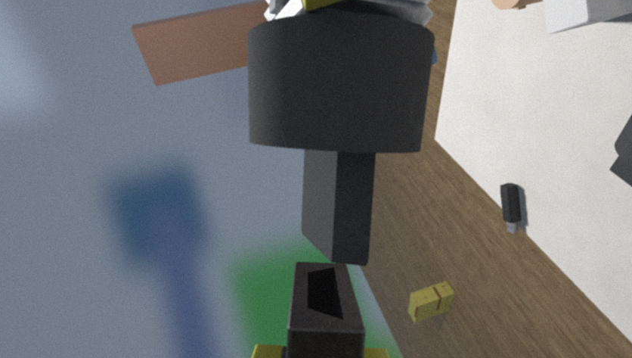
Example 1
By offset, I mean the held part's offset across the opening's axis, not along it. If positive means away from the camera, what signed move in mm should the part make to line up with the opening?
+3.5 mm

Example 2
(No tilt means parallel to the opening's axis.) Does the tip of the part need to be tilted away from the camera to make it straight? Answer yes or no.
no

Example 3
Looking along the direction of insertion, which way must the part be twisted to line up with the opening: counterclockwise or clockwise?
clockwise

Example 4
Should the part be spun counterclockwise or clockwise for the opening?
Clockwise
